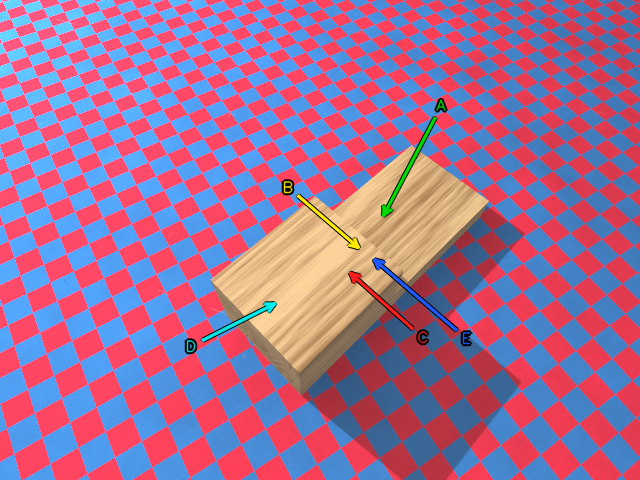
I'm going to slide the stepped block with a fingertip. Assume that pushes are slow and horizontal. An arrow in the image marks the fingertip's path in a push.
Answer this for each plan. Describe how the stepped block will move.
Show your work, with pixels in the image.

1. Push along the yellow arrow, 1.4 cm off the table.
Center of mass: (342, 268)
Path: (298, 196) to (358, 247)
Looking along the push, its line passes 1.6 cm left of the center of mass.
Pushing on the left turns it clockwise.
Answer: It slides, and turns clockwise by about 25° (seen from above).
